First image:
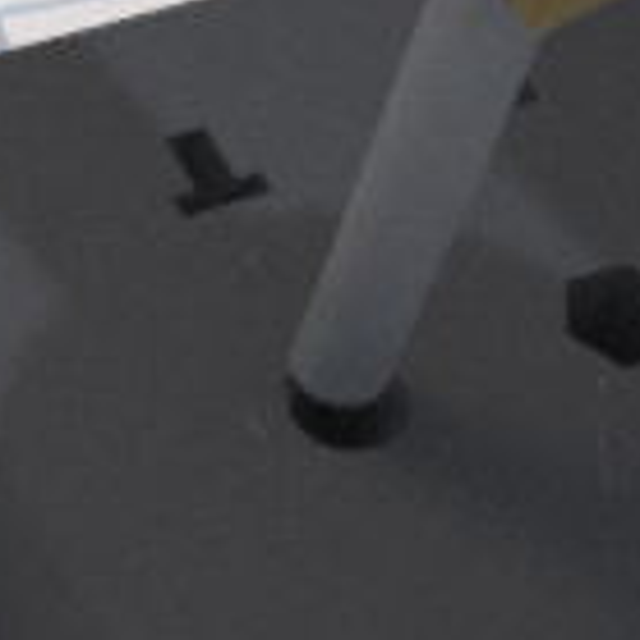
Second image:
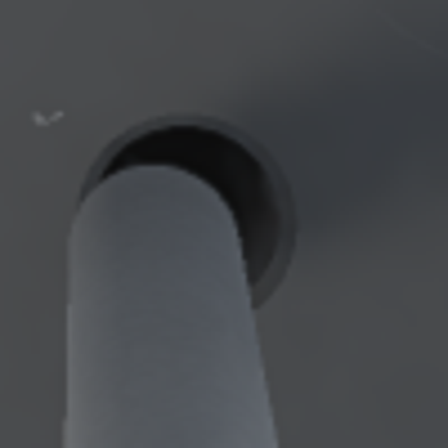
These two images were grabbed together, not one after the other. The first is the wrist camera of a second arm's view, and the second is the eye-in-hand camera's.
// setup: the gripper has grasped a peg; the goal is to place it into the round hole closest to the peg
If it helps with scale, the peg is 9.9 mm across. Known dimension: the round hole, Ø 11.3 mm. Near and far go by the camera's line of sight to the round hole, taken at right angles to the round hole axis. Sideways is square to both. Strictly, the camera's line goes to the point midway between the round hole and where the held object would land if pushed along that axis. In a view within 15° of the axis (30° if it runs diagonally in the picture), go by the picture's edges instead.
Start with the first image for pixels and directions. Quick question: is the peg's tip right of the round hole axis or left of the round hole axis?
Left
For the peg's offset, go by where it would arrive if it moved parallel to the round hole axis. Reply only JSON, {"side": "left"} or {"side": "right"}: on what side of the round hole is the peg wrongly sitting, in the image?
{"side": "left"}
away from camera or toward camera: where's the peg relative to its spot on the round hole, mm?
away from camera, 0.7 mm
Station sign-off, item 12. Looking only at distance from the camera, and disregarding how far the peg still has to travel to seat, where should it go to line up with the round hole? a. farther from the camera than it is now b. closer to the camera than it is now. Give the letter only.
b
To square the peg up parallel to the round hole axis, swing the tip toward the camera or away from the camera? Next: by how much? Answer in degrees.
1° away
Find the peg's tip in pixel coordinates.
(339, 366)
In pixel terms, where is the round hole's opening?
(346, 400)
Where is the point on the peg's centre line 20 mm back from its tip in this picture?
(397, 227)
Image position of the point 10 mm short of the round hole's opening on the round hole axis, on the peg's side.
(373, 337)
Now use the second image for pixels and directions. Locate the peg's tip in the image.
(154, 250)
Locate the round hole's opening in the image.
(186, 223)
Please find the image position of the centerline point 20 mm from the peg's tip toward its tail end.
(163, 359)
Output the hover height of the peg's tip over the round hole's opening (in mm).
3.6
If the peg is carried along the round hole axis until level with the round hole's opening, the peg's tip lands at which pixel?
(152, 231)
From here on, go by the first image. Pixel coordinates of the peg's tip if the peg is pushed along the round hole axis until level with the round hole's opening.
(330, 388)
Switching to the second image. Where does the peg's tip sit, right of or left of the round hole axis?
Left
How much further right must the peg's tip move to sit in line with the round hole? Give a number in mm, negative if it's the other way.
2.1
